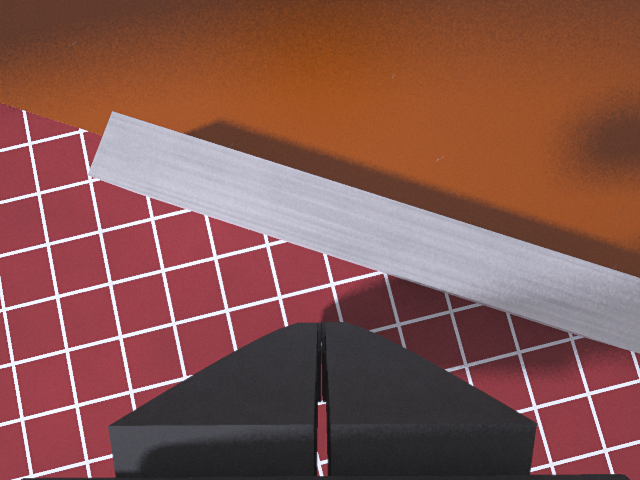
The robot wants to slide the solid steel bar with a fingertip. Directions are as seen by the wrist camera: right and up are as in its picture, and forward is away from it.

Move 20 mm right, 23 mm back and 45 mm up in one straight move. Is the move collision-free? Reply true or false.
false

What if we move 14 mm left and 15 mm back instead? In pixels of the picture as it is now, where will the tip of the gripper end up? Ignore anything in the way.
(273, 362)

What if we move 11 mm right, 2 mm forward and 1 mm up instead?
(352, 339)

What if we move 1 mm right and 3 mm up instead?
(324, 336)
